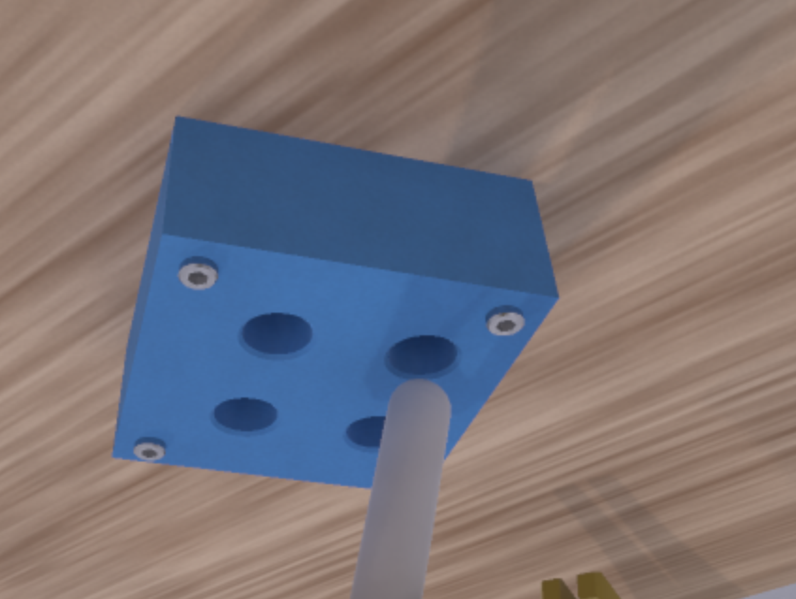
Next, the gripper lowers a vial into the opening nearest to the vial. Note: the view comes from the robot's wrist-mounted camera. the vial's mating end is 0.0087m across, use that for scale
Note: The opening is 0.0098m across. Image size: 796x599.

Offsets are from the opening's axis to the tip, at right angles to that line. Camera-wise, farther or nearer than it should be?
Farther

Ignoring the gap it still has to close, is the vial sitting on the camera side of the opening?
No

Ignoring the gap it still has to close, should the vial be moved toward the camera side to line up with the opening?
Yes

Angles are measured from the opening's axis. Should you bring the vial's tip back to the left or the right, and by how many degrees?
The left, 14°

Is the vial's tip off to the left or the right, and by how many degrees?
The right, 14°

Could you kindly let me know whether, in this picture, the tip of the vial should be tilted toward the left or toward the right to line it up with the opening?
The tip should be tilted toward the left.
